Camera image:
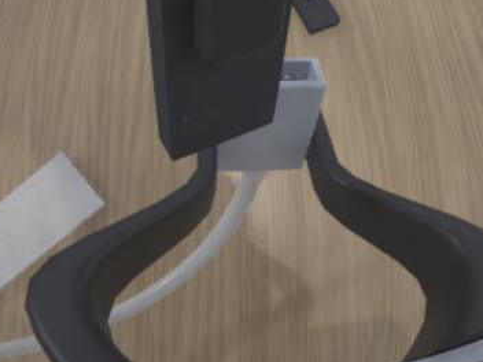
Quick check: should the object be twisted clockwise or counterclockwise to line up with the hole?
clockwise
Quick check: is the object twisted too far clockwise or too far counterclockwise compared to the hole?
counterclockwise
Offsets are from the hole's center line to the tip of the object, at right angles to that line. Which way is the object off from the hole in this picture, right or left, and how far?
Left, 7 mm
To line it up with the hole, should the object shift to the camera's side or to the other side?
the other side
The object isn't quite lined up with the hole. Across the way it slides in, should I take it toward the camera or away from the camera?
away
